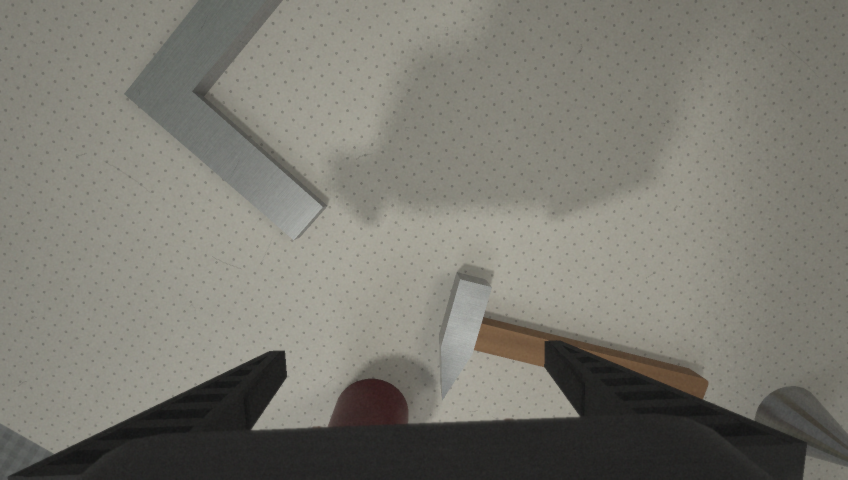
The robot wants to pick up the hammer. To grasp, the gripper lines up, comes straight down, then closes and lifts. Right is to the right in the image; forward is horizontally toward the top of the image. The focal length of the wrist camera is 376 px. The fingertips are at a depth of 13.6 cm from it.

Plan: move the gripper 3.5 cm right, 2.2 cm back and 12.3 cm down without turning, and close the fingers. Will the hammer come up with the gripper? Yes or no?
Yes

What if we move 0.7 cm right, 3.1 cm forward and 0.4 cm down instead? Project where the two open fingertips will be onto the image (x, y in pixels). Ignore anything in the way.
(306, 275) and (564, 266)

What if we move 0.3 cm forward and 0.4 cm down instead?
(290, 349) and (540, 340)
